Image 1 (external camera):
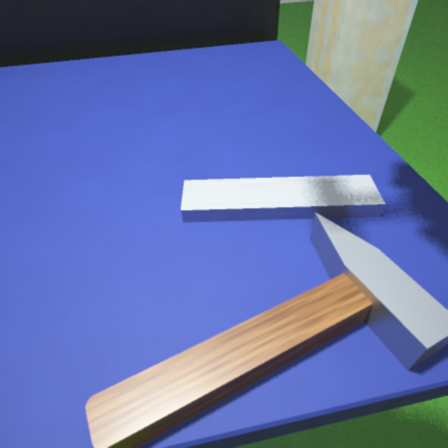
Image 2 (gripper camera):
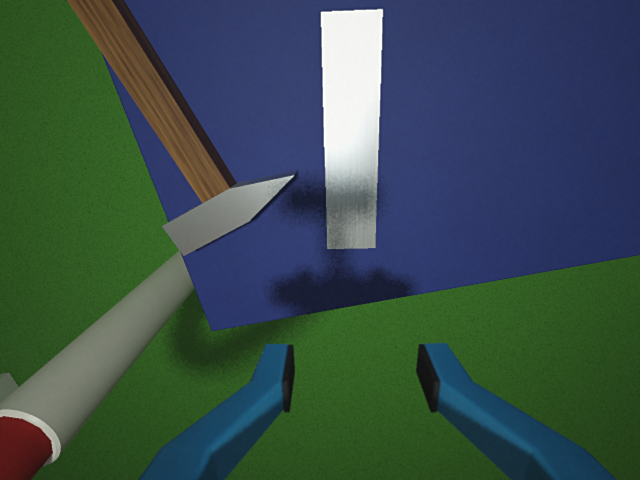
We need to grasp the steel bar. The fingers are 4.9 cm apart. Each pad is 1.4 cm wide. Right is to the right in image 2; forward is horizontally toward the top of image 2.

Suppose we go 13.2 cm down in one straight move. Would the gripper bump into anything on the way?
No
